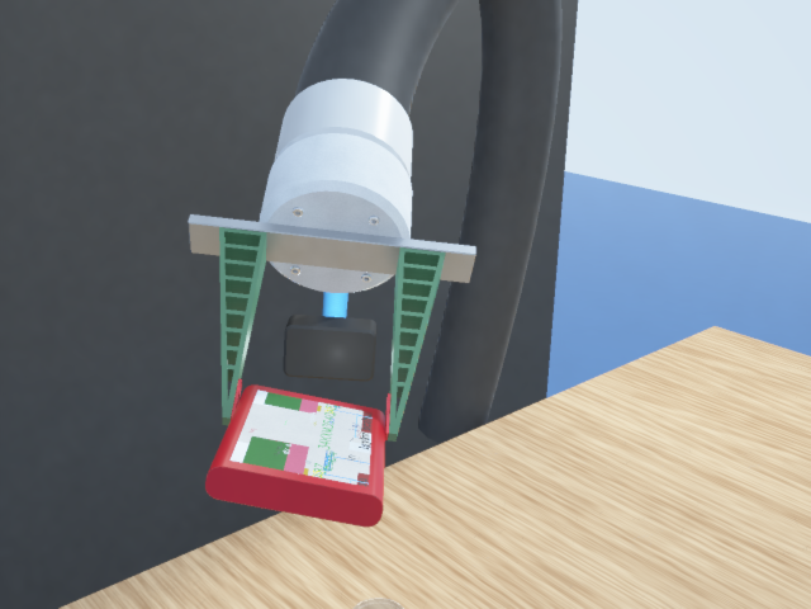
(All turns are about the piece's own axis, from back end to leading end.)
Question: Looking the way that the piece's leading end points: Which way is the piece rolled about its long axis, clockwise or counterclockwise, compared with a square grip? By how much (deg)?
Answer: counterclockwise, 6°

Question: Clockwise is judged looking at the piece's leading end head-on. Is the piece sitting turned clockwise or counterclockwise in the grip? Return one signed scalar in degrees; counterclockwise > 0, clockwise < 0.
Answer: -6

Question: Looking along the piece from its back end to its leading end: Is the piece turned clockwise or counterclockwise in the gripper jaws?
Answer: counterclockwise

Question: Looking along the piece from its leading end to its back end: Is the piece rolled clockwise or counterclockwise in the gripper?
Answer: clockwise
